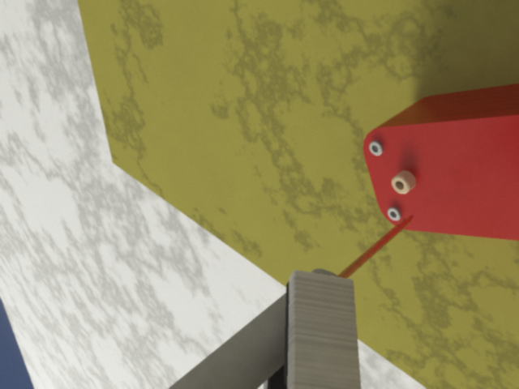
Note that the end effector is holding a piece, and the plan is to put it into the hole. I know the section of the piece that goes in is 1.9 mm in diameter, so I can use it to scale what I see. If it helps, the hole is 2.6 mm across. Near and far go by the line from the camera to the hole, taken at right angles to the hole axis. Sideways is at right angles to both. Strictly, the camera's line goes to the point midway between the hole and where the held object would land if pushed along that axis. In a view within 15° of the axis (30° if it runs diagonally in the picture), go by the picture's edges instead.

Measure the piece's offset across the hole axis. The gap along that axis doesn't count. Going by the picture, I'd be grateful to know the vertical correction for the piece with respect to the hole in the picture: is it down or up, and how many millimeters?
Up, 8 mm

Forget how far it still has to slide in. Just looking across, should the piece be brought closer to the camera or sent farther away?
farther away

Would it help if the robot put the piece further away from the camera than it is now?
Yes
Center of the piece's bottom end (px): (413, 215)
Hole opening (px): (399, 185)
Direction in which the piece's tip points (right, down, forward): [0.70, -0.44, 0.56]
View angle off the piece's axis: 44 degrees
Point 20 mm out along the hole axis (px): (354, 220)
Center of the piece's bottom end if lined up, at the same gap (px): (385, 196)
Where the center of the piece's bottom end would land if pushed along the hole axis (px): (427, 203)
